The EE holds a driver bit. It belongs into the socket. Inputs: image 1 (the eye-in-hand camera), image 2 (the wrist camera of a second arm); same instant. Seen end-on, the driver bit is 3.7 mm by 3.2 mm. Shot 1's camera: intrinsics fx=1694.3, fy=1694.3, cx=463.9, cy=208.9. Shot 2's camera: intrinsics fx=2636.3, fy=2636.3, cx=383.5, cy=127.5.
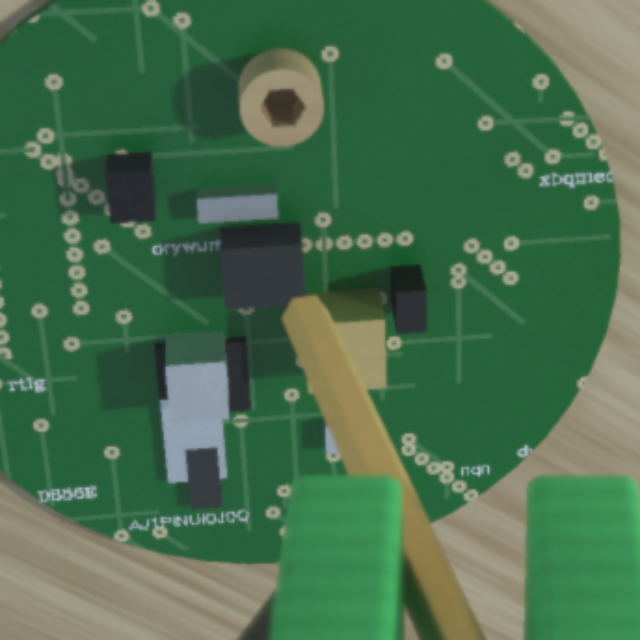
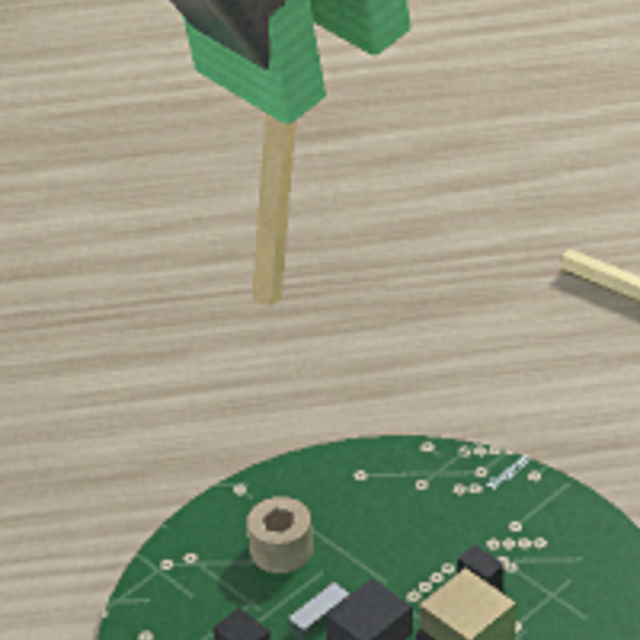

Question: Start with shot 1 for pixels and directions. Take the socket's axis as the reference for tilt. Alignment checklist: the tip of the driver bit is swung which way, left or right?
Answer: left
